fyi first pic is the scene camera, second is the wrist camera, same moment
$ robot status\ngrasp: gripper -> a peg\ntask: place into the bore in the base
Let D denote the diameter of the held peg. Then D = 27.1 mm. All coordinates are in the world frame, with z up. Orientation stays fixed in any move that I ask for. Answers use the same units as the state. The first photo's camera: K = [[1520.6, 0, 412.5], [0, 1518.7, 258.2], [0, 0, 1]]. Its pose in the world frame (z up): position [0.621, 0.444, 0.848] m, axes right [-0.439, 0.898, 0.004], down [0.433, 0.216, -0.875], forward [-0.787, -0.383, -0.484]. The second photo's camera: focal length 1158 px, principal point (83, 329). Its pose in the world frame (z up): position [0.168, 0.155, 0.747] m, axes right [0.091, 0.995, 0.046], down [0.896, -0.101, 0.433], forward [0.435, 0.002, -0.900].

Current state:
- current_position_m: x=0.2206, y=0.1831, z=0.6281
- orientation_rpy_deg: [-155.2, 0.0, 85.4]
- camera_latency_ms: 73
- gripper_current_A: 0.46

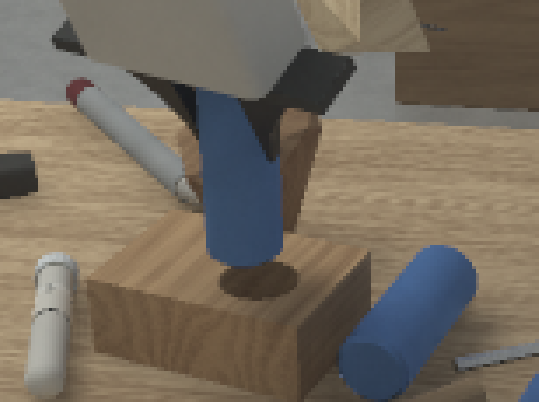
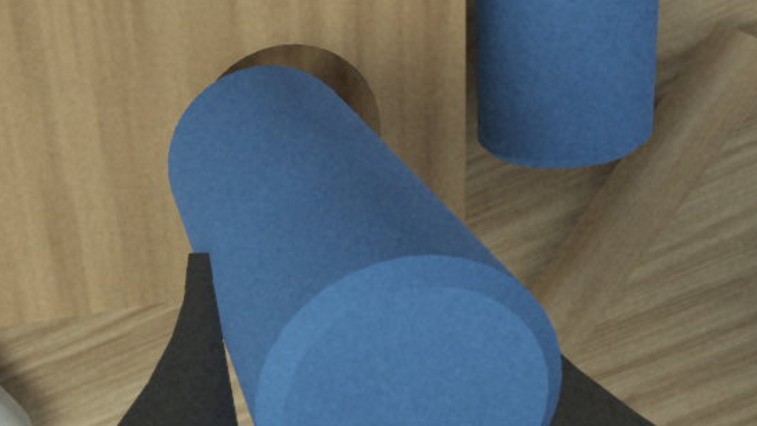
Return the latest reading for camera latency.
73 ms
